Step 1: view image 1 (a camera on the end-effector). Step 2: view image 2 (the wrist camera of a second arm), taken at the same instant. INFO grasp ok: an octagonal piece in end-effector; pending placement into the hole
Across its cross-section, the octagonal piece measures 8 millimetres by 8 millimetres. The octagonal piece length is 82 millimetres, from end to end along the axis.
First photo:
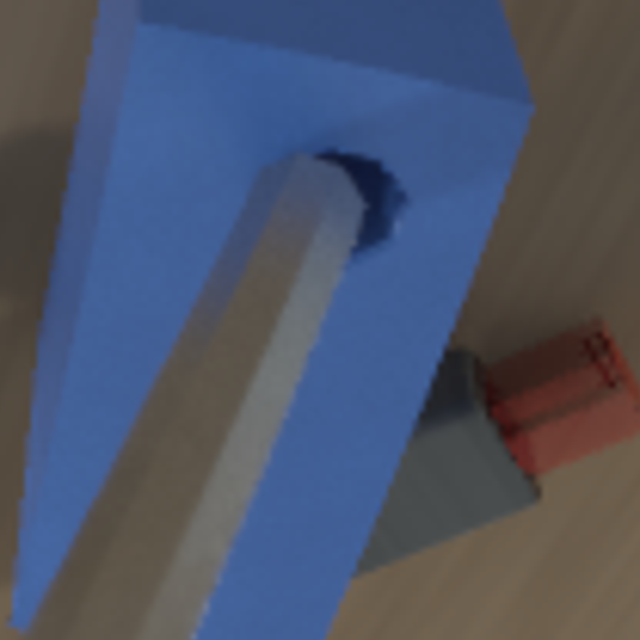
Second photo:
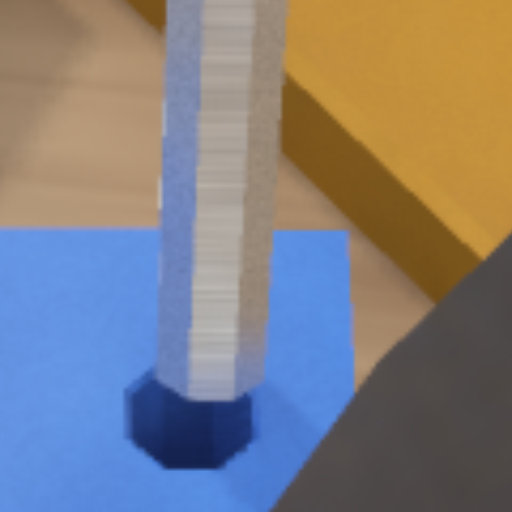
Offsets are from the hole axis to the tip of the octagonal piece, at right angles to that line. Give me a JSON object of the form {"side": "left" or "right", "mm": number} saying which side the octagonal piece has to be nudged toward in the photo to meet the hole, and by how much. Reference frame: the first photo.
{"side": "right", "mm": 2.2}

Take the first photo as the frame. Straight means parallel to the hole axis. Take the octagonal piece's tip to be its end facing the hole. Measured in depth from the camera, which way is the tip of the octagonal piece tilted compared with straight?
Away from the camera

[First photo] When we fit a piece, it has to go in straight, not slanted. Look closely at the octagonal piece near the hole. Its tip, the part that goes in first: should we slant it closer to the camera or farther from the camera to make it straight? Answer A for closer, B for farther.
A

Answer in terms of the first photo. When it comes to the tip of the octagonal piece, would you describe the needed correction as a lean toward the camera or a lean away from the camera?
Toward

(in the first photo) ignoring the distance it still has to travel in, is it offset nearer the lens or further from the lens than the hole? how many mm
nearer the lens, 2.2 mm

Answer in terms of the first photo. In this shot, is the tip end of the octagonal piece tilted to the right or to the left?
It's tilted to the right.
